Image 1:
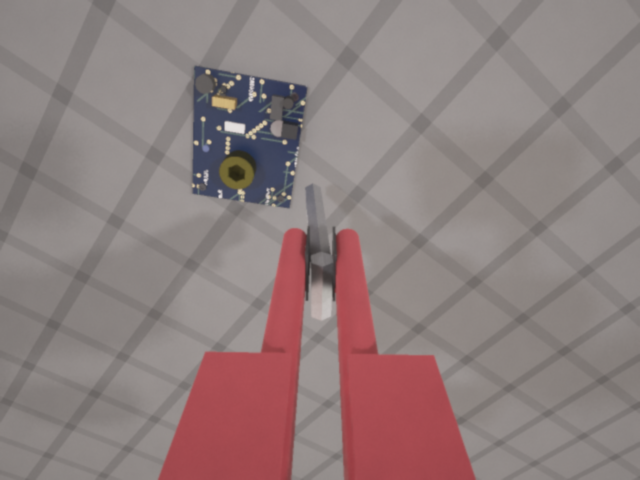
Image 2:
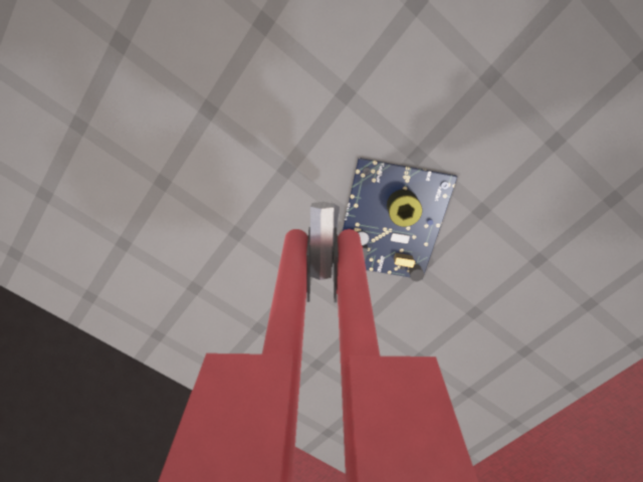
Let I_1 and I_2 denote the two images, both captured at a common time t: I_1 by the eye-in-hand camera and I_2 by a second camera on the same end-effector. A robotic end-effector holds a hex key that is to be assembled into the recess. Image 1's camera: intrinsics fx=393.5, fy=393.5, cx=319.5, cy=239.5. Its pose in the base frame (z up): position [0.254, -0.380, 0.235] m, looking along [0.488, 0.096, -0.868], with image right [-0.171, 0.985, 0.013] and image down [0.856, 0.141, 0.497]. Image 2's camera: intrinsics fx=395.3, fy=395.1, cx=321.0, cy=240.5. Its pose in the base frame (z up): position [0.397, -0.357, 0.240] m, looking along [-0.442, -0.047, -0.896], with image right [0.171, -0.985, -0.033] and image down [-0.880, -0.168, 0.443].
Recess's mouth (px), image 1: (236, 173)
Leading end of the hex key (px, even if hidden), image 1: (312, 190)
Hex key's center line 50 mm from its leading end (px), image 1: (319, 252)
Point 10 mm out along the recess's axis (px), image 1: (232, 181)
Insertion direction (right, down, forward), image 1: [-0.01, -0.50, 0.87]
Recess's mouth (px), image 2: (405, 211)
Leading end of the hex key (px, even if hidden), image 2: (332, 210)
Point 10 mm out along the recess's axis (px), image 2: (409, 219)
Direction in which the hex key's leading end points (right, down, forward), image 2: [0.09, -0.38, 0.92]
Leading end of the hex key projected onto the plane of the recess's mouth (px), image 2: (332, 202)
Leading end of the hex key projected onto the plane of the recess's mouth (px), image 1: (312, 182)
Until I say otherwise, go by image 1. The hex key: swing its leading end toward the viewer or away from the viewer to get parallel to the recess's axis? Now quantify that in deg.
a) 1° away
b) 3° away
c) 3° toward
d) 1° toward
b
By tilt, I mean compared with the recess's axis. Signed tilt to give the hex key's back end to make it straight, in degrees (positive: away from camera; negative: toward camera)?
-3°
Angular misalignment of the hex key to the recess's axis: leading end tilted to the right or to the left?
Left
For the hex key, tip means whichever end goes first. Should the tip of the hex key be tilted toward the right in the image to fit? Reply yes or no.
yes
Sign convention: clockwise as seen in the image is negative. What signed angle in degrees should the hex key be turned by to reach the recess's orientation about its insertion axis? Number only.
-9
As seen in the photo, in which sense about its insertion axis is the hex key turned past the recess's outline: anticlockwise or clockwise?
anticlockwise
